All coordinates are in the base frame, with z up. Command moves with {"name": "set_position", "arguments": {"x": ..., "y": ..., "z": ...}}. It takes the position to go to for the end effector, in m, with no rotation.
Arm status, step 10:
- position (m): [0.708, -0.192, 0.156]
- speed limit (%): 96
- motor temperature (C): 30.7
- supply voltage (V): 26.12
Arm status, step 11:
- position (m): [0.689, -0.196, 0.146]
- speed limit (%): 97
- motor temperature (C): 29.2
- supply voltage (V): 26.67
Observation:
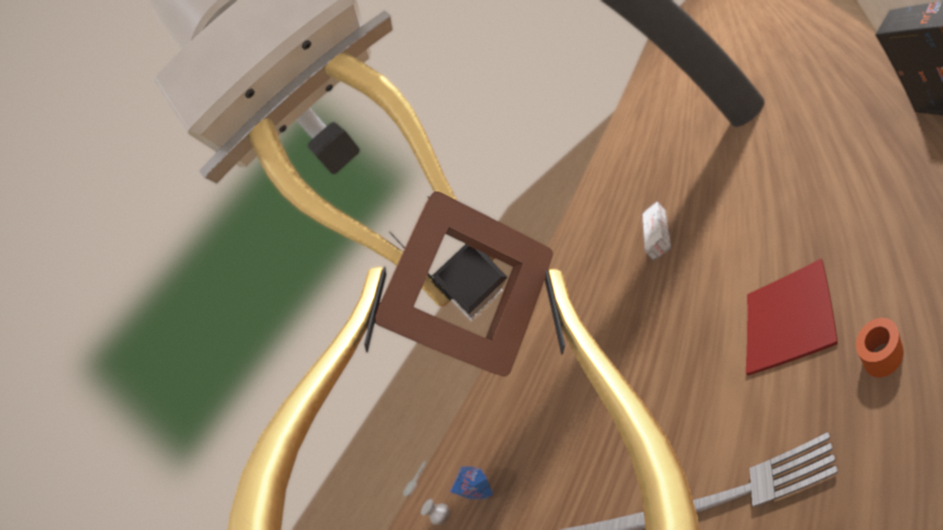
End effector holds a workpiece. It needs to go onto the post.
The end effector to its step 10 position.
{"name": "set_position", "arguments": {"x": 0.708, "y": -0.192, "z": 0.156}}
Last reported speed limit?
97%
